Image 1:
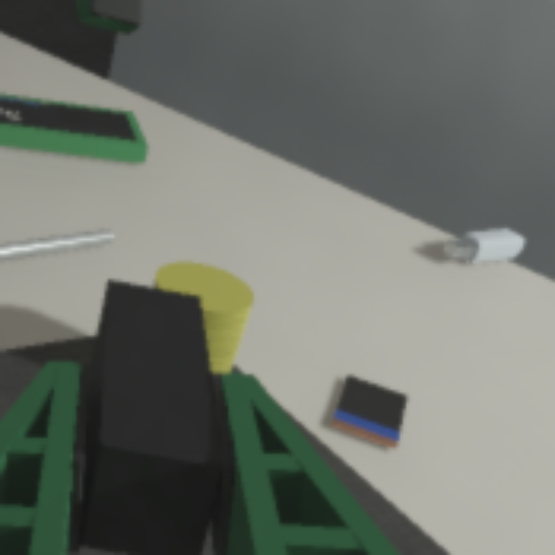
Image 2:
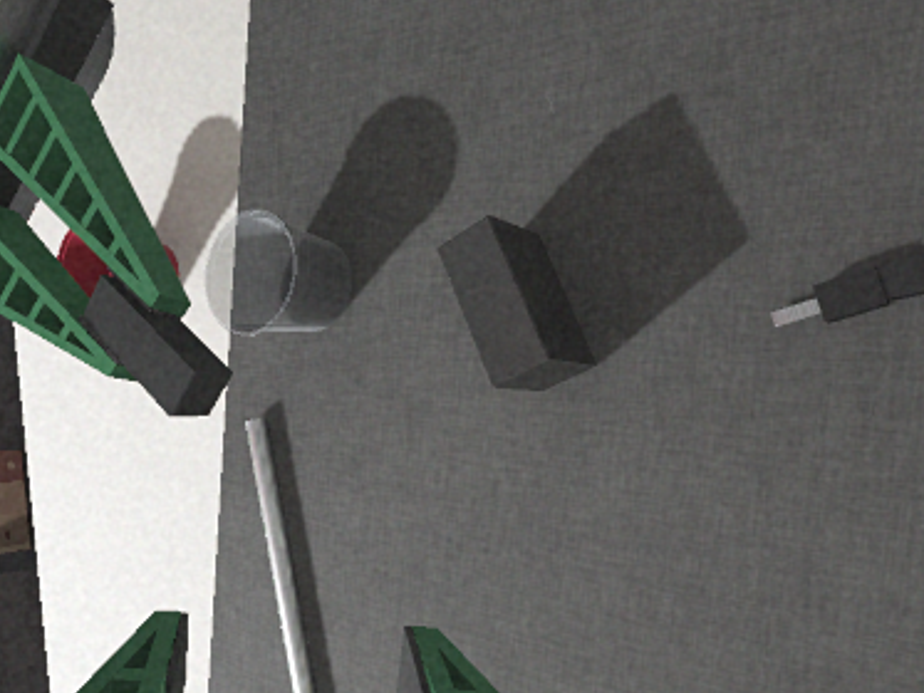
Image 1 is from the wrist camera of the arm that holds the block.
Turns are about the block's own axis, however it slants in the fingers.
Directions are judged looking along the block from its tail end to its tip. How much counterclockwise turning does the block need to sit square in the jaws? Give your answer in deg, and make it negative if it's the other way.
8
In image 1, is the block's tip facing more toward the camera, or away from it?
away
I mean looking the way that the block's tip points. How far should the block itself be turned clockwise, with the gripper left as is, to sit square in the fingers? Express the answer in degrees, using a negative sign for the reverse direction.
-8
